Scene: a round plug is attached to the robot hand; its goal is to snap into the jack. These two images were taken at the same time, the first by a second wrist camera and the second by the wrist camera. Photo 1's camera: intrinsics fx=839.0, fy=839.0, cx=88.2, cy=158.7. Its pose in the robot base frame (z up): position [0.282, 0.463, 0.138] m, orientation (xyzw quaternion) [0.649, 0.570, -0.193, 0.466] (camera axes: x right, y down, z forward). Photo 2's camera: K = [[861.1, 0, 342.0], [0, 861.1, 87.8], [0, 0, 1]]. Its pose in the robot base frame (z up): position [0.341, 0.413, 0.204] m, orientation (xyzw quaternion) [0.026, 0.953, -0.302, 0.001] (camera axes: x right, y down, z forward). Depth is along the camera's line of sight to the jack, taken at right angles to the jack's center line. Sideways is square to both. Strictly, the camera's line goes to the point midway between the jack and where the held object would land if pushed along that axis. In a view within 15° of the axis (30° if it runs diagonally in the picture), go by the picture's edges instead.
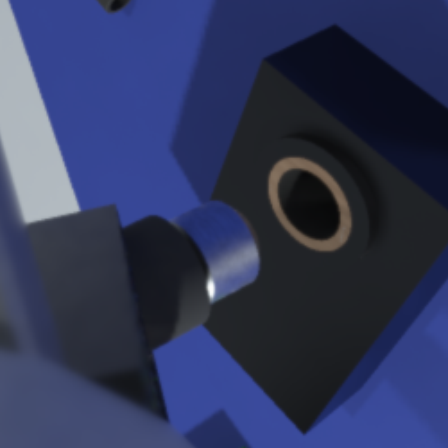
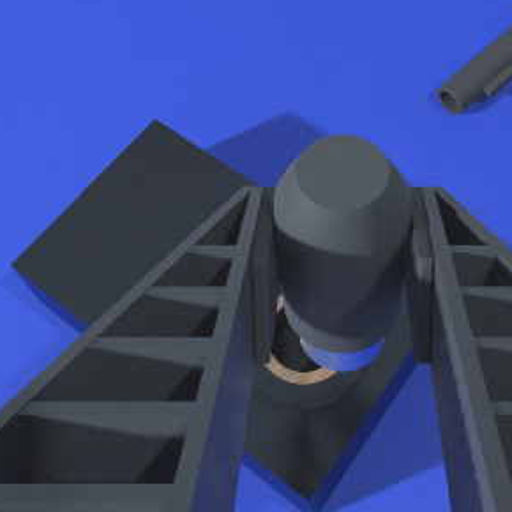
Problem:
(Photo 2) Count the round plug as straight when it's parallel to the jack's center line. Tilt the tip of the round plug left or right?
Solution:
Right
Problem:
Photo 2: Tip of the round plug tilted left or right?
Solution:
Left
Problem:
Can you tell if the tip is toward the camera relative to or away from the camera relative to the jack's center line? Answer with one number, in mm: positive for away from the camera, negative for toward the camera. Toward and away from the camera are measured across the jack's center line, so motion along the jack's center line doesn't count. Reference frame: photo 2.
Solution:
-10.7
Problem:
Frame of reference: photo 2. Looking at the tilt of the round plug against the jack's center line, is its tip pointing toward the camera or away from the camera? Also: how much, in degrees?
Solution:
6.5° toward
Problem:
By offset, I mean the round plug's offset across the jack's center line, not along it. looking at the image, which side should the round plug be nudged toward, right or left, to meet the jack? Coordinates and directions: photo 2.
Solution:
left
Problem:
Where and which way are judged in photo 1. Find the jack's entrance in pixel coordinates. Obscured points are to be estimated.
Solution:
x=308, y=204
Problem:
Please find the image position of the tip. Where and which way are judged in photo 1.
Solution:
x=239, y=236
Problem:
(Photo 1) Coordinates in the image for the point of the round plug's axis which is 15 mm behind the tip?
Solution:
x=168, y=272
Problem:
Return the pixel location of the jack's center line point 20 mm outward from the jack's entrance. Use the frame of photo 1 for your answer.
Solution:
x=238, y=248
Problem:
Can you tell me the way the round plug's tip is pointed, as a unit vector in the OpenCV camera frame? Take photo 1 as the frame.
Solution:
[0.85, -0.35, 0.40]
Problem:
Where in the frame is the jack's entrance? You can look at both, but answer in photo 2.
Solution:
x=304, y=334
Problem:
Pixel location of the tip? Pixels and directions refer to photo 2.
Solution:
x=342, y=335
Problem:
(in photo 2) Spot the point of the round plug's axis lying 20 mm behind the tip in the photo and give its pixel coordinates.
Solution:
x=342, y=279
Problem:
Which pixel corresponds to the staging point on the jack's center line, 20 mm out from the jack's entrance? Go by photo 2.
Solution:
x=299, y=299
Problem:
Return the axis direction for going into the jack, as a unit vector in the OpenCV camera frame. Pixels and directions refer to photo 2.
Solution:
[0.02, 0.58, 0.82]
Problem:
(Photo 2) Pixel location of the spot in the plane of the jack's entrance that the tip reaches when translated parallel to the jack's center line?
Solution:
x=344, y=381
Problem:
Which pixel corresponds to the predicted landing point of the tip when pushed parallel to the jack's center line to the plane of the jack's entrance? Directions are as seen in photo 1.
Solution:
x=341, y=173
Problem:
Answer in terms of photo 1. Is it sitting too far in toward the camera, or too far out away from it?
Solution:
Too far in toward the camera
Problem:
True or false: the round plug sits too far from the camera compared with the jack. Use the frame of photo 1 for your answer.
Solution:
False
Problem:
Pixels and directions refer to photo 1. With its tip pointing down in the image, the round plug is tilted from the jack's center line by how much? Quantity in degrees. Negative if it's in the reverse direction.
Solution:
4.5
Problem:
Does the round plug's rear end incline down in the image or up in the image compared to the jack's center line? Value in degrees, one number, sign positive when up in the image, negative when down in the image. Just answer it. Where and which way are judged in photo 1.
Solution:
4.5
